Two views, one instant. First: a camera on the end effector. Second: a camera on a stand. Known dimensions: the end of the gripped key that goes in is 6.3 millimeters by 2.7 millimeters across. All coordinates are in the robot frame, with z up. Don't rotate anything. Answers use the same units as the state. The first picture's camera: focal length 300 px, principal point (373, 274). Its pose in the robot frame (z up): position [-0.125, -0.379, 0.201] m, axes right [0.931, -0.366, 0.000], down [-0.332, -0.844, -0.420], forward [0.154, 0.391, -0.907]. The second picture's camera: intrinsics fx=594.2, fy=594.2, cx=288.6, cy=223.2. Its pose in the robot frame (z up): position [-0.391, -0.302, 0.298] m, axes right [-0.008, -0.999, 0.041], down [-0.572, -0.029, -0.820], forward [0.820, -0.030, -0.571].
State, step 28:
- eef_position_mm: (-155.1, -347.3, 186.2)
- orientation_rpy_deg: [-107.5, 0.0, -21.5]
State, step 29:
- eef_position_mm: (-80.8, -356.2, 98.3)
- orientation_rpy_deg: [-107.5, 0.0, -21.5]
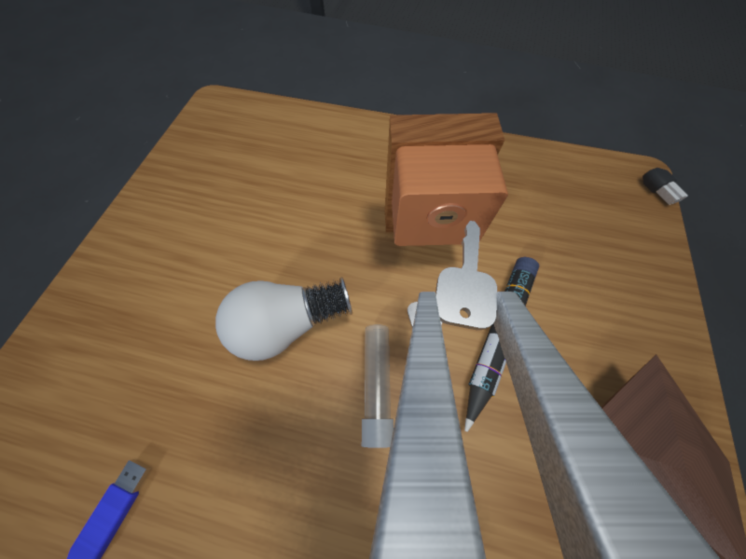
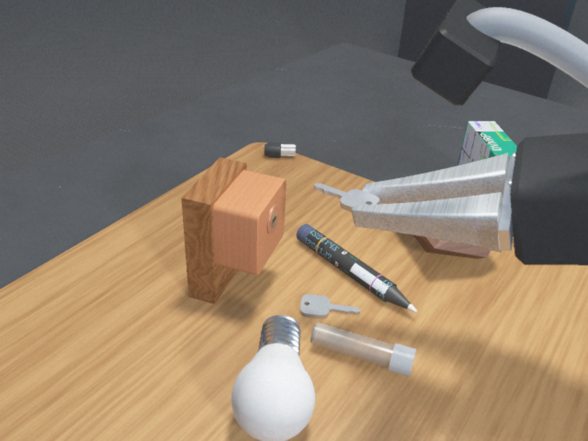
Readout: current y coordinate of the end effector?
-356.2
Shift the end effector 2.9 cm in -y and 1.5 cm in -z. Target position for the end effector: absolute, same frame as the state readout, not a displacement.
(-80.8, -385.2, 83.3)
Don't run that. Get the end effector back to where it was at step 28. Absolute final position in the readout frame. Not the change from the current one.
(-155.1, -347.3, 186.2)
